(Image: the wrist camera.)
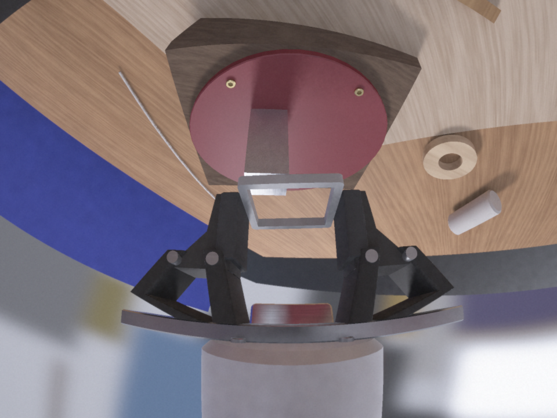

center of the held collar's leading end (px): x=291, y=201
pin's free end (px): x=266, y=184
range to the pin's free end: 12.3 cm
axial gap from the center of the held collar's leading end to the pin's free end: 16.0 mm
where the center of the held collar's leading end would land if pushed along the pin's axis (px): x=290, y=169

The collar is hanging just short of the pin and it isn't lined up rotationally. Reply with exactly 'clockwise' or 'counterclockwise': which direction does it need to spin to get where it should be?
clockwise

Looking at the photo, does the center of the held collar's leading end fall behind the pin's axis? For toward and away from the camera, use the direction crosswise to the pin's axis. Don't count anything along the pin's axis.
no

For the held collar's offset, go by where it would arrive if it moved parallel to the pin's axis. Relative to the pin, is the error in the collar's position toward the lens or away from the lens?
Toward the lens

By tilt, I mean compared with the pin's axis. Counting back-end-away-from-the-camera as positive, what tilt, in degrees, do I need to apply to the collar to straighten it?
3 degrees

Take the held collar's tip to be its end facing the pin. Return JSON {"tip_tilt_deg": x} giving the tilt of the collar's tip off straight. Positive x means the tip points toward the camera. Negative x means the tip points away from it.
{"tip_tilt_deg": -3}
